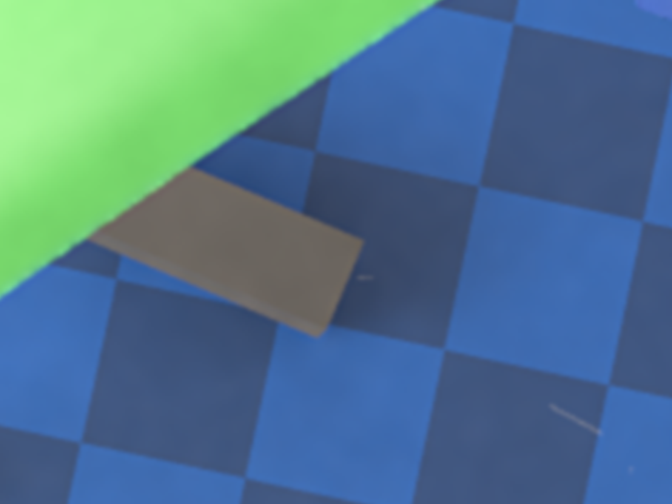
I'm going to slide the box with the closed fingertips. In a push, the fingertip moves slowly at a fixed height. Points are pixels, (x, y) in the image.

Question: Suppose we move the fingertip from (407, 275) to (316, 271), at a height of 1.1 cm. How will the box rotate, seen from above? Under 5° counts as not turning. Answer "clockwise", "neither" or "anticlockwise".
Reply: neither
